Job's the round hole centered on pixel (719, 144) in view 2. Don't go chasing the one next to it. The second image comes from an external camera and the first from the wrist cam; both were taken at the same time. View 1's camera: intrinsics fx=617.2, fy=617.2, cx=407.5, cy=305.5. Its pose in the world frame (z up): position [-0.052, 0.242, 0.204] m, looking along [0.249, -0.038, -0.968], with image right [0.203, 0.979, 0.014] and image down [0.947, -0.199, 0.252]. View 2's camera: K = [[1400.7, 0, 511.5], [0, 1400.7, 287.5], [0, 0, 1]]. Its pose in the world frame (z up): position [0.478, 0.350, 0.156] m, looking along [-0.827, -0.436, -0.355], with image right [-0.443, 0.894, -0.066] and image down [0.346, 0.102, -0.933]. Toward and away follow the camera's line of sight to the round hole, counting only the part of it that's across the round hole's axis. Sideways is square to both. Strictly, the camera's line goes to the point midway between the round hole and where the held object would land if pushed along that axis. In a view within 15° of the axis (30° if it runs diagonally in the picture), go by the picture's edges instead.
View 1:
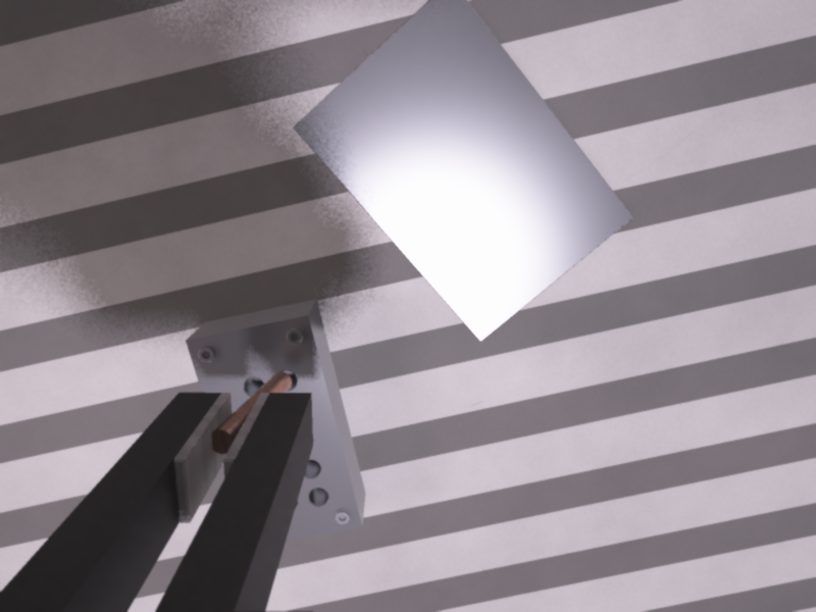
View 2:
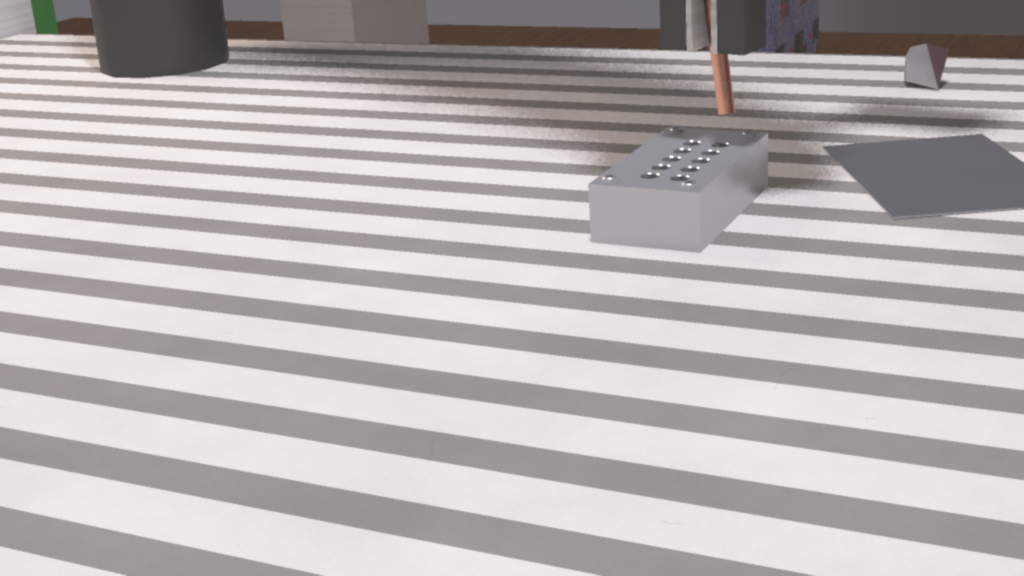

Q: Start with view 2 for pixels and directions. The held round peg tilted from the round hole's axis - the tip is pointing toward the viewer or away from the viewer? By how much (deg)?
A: 6° toward
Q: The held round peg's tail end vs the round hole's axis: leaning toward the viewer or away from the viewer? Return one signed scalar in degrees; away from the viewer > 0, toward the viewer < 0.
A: 6
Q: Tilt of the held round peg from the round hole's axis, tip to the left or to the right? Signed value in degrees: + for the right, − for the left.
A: 7
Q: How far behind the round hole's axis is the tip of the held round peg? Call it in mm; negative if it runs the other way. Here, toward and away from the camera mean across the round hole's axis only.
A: 3.1
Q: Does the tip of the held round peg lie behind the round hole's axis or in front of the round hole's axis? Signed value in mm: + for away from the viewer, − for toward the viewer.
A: 3.1
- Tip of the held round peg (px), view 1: [281, 381]
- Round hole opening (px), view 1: [286, 380]
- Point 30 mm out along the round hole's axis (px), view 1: [266, 422]
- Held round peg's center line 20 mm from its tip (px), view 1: [256, 406]
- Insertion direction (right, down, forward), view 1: [-0.01, -0.25, 0.97]
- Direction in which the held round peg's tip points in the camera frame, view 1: [0.14, -0.22, 0.97]
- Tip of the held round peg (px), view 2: [726, 112]
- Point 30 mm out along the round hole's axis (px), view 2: [718, 62]
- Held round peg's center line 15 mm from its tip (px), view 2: [721, 71]
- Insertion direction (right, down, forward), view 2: [0.07, 0.93, 0.35]
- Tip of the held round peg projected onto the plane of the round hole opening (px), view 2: [727, 142]
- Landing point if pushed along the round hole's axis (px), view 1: [288, 368]
